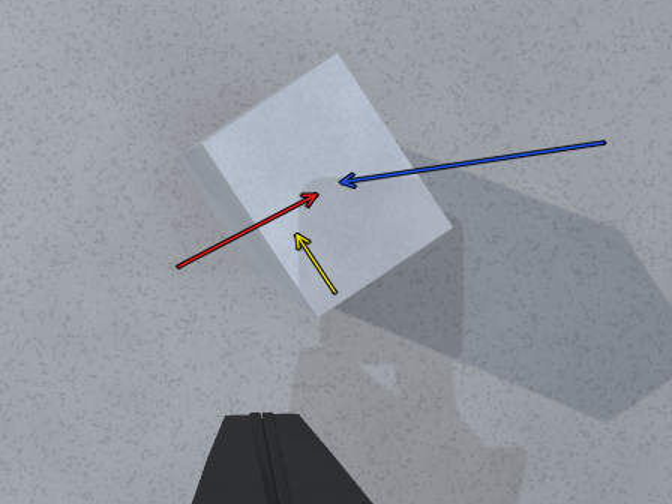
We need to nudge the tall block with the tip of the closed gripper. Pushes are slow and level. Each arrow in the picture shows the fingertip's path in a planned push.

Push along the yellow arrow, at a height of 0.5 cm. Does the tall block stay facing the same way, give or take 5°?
Yes.
